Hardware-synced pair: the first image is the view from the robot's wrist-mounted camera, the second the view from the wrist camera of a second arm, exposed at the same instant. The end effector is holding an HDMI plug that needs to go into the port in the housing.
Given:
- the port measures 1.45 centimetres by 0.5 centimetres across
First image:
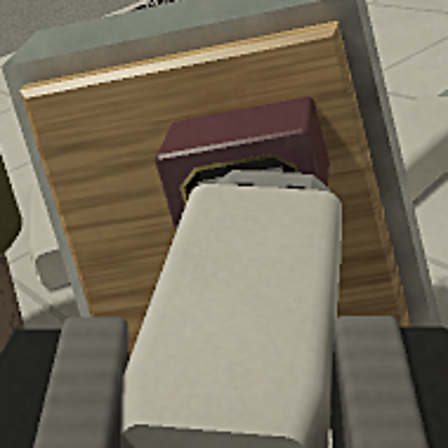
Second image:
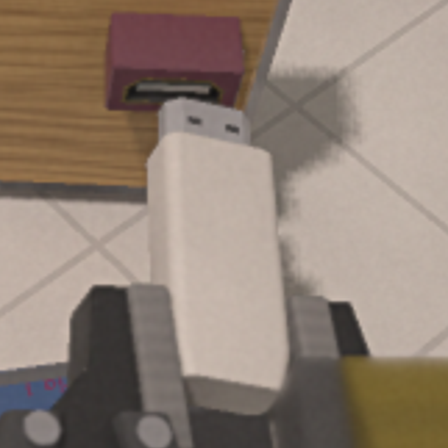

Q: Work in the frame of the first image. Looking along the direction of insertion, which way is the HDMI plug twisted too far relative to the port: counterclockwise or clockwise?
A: clockwise
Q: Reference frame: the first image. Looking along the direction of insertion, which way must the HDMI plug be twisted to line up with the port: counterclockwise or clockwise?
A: counterclockwise
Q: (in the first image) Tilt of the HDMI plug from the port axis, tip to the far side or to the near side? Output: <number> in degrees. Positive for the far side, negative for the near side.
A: 0
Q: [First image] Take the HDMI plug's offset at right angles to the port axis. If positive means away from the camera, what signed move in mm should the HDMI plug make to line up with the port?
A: +2.4 mm
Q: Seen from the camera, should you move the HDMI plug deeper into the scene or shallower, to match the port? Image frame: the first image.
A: Deeper
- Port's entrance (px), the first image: [239, 181]
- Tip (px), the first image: [272, 188]
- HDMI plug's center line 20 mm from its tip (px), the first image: [254, 273]
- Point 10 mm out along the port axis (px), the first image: [229, 219]
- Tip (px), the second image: [205, 112]
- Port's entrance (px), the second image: [173, 92]
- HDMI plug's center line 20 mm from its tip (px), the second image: [212, 217]
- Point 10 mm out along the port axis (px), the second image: [175, 142]
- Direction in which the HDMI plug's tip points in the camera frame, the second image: [0.06, -0.86, 0.50]
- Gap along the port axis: 4.1 mm
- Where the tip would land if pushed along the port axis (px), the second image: [204, 92]
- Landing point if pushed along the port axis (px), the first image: [275, 173]
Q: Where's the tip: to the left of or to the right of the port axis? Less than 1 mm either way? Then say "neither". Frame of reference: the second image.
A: Right
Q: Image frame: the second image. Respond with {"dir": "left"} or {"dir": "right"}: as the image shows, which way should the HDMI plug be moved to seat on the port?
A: {"dir": "left"}
